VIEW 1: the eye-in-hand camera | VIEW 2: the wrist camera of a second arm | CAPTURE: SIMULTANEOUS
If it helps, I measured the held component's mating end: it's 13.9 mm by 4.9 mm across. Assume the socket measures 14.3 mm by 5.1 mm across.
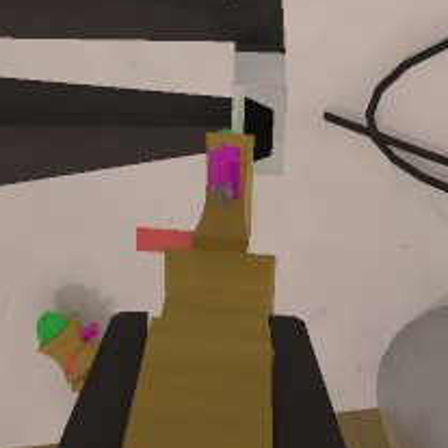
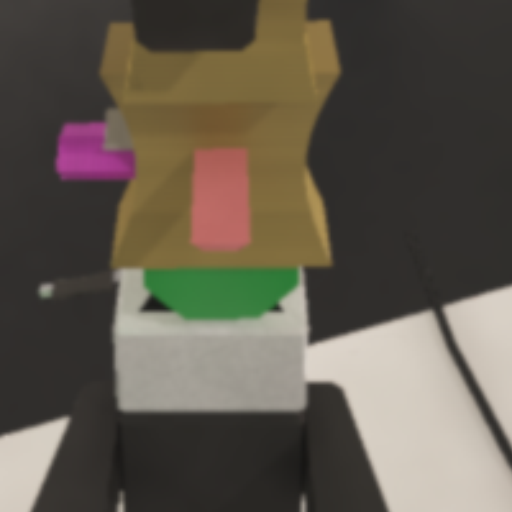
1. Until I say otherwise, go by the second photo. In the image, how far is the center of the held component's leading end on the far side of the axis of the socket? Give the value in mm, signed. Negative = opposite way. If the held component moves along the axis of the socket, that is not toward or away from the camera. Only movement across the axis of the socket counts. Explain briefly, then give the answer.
The second photo: tip at (221, 308), socket at (211, 291)
The first photo: tip at (232, 145), socket at (258, 132)
Let g be the gap along the axis, d the offset away from the second photo's camera, and s the offset to the right in the second photo
s ≈ 1.0 mm
In the second photo it looks -1.5 mm out along the axis: 0.7 g + 0.72 d = -1.5
In the first photo it looks -4.3 mm across the axis (right is positive): 1.0 d - 0.02 s = -4.3
Solving: g = 2.3 mm, d = -4.3 mm
Final answer: -4.3

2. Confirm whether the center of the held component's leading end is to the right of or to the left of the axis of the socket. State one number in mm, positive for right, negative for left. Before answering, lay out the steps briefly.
Tip at (221, 308), socket at (211, 291)
Gap along the axis ≈ 2.3 mm
Pushed straight in, it lands at (221, 328)
Its miss has a component of 9.9 px right
Scale that way ≈ 10.3 px/mm
Offset = 9.9 / 10.3 = 1.0 mm
Final answer: 1.0
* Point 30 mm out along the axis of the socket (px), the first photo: (257, 284)
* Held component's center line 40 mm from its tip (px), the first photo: (211, 377)
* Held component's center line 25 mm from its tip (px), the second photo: (220, 84)
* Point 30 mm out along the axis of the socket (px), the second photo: (209, 24)
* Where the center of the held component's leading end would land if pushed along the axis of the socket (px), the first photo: (233, 136)

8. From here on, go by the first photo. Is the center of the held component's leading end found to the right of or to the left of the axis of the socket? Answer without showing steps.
Left

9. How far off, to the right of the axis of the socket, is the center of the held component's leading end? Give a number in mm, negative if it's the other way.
-4.3
